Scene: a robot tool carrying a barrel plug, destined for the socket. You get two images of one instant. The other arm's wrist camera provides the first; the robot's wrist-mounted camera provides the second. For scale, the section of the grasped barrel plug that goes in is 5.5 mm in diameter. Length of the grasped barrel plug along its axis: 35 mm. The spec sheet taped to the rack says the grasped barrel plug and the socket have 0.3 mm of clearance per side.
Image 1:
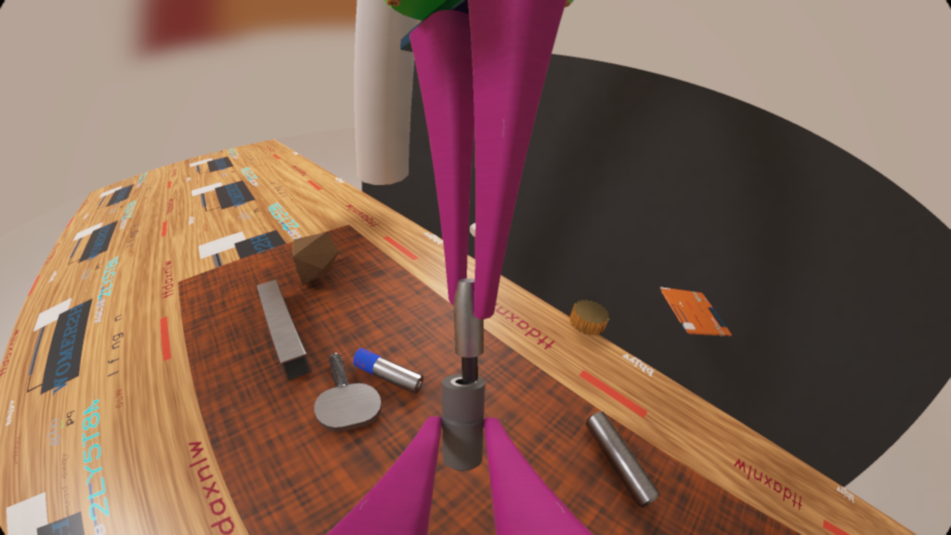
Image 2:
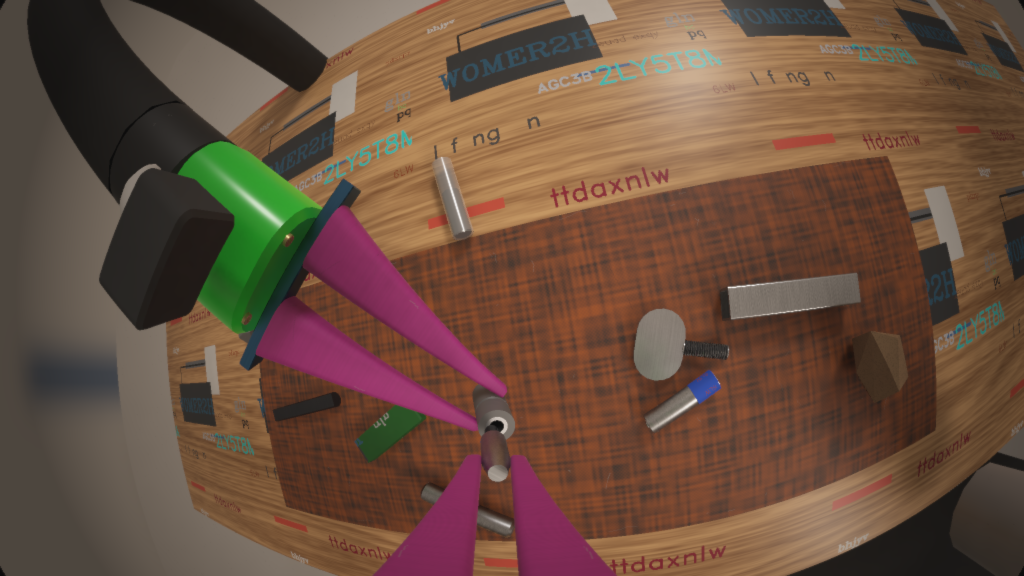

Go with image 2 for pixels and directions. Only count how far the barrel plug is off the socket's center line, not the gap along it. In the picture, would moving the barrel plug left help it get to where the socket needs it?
No

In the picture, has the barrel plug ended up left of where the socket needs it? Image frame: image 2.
Yes

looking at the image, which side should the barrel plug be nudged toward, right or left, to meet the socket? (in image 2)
right

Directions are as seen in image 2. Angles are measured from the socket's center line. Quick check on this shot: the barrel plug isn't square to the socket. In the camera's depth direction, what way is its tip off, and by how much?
Away from the camera, 6°

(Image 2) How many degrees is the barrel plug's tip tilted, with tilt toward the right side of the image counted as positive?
2°

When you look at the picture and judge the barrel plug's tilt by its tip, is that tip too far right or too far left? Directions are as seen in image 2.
The tip is too far right.
